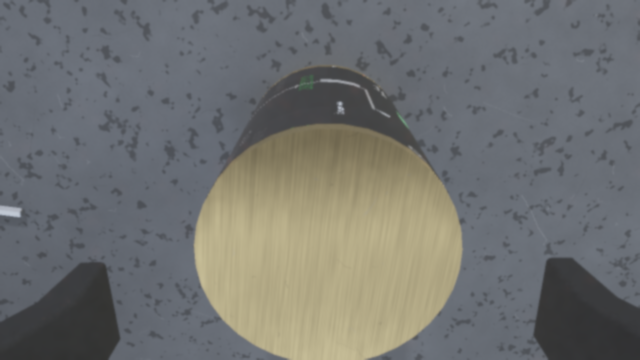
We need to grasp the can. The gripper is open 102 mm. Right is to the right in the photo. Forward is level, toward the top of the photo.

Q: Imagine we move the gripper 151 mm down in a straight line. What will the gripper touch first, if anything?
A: The can
